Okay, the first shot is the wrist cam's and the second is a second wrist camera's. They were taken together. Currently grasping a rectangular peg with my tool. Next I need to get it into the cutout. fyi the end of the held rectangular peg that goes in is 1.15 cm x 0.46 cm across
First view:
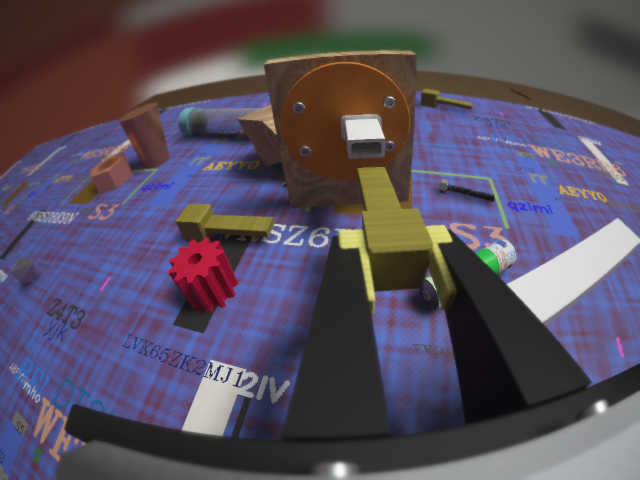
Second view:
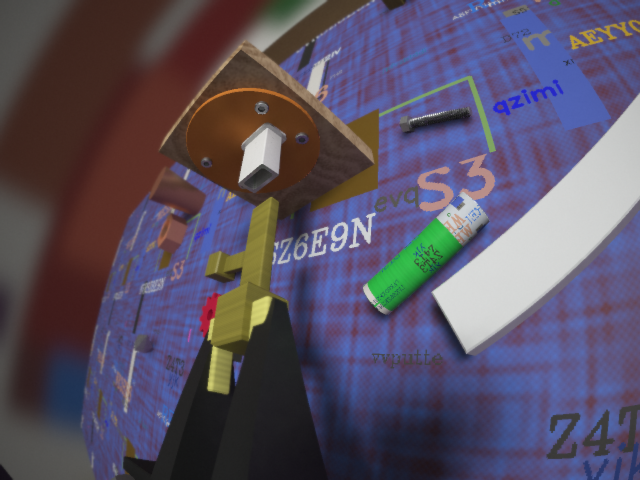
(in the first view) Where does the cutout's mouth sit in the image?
(366, 148)

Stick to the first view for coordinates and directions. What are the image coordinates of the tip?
(371, 172)

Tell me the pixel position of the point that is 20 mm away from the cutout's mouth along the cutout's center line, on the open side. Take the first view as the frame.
(372, 172)

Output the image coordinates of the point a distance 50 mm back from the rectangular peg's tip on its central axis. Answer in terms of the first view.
(395, 256)

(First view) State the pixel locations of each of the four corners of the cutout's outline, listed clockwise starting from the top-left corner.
(351, 143), (381, 141), (381, 154), (351, 155)

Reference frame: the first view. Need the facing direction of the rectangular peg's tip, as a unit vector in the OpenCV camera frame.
[0.00, -0.65, 0.76]

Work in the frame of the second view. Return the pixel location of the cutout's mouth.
(258, 179)

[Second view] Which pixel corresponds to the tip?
(265, 206)

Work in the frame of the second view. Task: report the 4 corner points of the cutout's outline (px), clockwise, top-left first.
(242, 183), (262, 167), (273, 174), (254, 190)

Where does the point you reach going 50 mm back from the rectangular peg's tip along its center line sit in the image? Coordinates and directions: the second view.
(249, 331)

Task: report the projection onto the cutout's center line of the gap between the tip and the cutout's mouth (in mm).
12 mm

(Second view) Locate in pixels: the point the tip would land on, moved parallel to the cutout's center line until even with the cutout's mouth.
(268, 184)

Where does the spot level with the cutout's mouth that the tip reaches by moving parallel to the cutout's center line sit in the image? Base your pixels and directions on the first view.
(367, 158)

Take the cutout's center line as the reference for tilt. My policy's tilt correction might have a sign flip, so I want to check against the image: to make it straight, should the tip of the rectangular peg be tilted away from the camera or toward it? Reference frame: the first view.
The tip should be tilted toward the camera.

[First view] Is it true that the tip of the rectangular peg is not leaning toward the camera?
Yes

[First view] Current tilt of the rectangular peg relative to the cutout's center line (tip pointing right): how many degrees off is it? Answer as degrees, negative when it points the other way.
-2

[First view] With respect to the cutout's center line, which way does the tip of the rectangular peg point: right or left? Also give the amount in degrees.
left, 2 deg

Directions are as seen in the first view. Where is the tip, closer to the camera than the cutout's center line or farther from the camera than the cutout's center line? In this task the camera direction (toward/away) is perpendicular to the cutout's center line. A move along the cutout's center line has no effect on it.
farther

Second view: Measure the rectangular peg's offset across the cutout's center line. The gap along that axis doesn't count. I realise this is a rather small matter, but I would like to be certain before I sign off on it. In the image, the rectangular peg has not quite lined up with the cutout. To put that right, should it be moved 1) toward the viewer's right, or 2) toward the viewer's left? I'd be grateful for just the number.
2

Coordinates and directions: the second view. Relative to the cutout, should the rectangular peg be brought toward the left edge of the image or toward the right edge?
It should be brought toward the left edge.
